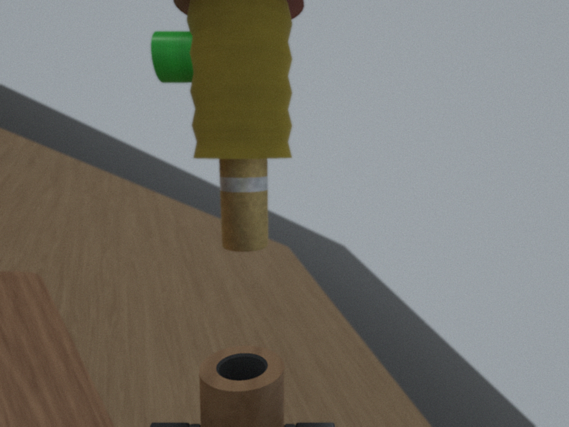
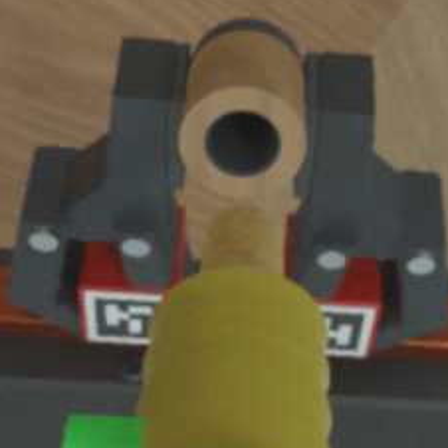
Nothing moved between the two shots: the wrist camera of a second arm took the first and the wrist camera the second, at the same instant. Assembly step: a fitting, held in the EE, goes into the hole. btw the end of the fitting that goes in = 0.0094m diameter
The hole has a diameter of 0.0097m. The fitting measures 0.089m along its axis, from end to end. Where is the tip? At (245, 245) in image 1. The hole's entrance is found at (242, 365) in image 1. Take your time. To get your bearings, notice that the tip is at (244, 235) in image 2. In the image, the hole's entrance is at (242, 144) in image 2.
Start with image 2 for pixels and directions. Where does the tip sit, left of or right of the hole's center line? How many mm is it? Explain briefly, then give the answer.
Tip at (244, 235), hole at (242, 144)
Gap along the axis ≈ 25.1 mm
Pushed straight in, it lands at (249, 134)
Its miss has a component of 5.8 px right
Scale that way ≈ 7.27 px/mm
Offset = 5.8 / 7.27 = 0.8 mm
Final answer: Right, 0.8 mm
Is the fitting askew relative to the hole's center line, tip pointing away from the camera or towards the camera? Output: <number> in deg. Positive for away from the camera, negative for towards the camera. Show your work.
Tip at (244, 235)
30 mm back along its center line: (233, 421)
If it were straight, that would be at (235, 405)
The difference has a component of 15.8 px away from the camera
At about 7.71 px/mm, that's 15.8 / 7.71 = 2.0 mm
Its rear end leans asin(2.0 / 30) = 4° that way, so its tip points towards the camera
Final answer: -4
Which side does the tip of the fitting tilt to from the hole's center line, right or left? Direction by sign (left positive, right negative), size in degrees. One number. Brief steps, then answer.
Tip at (244, 235)
30 mm back along its center line: (233, 421)
If it were straight, that would be at (235, 405)
The difference has a component of 0.9 px left
At about 10.22 px/mm, that's 0.9 / 10.22 = 0.1 mm
Its rear end leans asin(0.1 / 30) = 0° that way
Final answer: 0
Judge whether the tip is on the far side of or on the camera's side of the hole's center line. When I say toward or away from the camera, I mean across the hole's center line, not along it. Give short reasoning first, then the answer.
Image 2: tip at (244, 235), hole at (242, 144)
Image 1: tip at (245, 245), hole at (242, 365)
Let g be the gap along the axis, d the offset away from image 2's camera, and s the offset to the right in image 2
s ≈ 0.8 mm
In image 2 it looks 10.9 mm out along the axis: 0.49 g + 0.87 d = 10.9
In image 1 it looks 22.6 mm out along the axis: 0.87 g - 0.49 d - 0.05 s = 22.6
Solving: g = 25.1 mm, d = -1.6 mm
Final answer: Camera's side
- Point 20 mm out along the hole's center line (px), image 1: (240, 272)
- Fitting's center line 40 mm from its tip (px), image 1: (240, 36)
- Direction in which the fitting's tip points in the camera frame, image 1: [0.00, 0.98, 0.17]
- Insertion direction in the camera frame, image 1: [0.00, 0.99, 0.11]
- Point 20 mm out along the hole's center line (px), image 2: (238, 222)
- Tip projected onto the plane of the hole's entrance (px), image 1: (246, 362)
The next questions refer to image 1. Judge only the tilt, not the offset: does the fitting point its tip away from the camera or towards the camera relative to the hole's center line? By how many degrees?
Away, 4 deg
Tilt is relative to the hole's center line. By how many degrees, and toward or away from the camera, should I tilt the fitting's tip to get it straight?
4 degrees, toward the camera.
